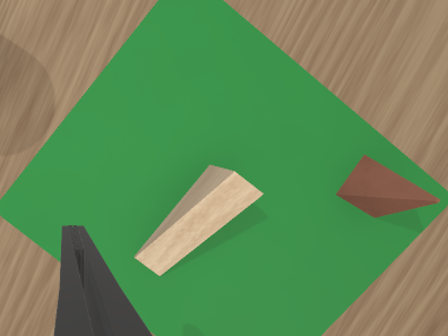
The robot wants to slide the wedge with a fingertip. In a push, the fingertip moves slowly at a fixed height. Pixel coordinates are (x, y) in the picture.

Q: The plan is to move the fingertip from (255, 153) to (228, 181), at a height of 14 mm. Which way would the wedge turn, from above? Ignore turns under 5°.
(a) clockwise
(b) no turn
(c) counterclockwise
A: b
